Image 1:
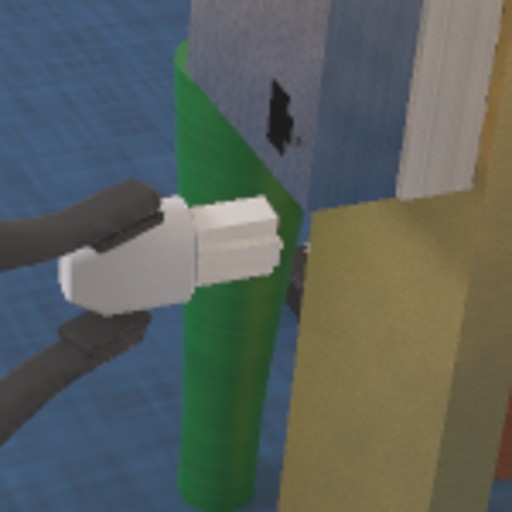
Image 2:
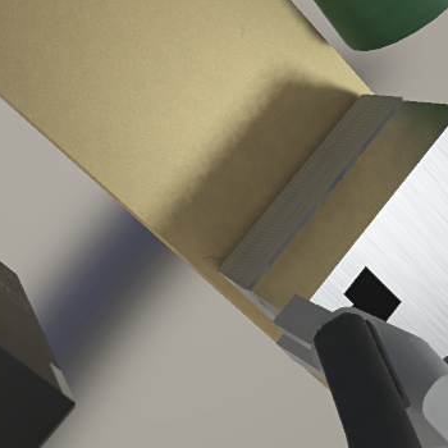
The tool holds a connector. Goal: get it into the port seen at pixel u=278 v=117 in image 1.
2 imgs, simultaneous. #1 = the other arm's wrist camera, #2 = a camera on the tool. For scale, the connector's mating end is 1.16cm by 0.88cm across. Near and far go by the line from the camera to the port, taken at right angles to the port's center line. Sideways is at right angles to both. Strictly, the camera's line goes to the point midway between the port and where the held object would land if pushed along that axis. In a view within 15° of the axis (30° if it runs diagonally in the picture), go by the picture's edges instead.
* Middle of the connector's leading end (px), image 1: (269, 234)
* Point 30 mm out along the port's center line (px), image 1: (116, 140)
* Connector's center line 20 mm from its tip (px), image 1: (157, 253)
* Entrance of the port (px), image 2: (372, 298)
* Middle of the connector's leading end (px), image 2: (302, 327)
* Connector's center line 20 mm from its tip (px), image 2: (375, 367)
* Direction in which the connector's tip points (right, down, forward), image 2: [-0.31, -0.06, 0.95]
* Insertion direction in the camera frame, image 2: [-0.30, -0.11, 0.95]
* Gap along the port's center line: 7.0 mm
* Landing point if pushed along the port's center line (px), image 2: (282, 314)
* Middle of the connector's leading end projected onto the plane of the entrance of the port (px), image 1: (305, 228)
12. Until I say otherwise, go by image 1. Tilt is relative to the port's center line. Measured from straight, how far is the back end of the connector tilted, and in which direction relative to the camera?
3°, away from the camera
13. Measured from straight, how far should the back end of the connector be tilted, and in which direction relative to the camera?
3°, toward the camera
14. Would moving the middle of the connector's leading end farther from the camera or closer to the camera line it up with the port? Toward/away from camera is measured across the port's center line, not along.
Farther
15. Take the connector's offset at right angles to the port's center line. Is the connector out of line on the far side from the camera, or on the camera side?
On the camera side, 4.4 mm.
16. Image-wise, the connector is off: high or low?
Low
